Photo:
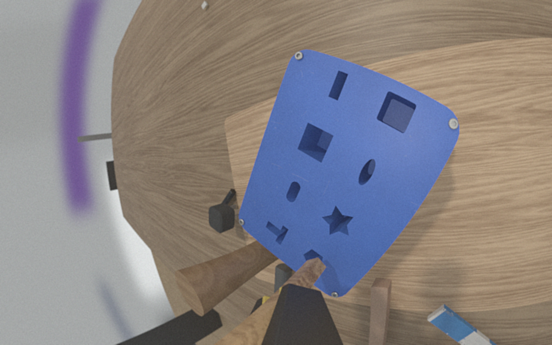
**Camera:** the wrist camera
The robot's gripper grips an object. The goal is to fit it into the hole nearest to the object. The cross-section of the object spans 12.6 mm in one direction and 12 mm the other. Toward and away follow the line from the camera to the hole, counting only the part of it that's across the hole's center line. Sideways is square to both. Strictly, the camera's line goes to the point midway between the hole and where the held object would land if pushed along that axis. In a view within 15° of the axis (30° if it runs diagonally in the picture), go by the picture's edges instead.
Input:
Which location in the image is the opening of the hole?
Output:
(313, 259)
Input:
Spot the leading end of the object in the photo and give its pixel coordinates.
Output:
(316, 266)
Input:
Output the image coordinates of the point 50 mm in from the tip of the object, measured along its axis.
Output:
(270, 316)
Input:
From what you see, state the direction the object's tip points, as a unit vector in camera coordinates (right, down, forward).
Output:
[0.52, -0.08, 0.85]
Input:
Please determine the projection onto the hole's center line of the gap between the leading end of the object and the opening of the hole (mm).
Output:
10 mm
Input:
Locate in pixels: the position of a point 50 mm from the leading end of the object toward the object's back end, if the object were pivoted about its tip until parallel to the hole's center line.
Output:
(265, 322)
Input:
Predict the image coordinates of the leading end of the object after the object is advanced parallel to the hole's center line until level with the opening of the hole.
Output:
(322, 258)
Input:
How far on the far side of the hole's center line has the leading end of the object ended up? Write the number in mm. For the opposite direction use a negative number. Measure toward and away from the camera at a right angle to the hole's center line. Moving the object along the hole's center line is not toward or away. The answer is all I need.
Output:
-6
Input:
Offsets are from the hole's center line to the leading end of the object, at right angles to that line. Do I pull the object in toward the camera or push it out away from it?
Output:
Push it out away from the camera, 6 mm.
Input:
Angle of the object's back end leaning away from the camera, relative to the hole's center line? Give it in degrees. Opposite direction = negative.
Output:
-8
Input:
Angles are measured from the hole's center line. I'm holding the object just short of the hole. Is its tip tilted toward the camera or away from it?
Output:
Away from the camera.
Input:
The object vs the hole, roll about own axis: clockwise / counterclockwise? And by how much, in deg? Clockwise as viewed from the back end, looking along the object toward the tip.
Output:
Clockwise, 16 deg
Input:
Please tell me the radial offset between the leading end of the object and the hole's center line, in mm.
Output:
7 mm
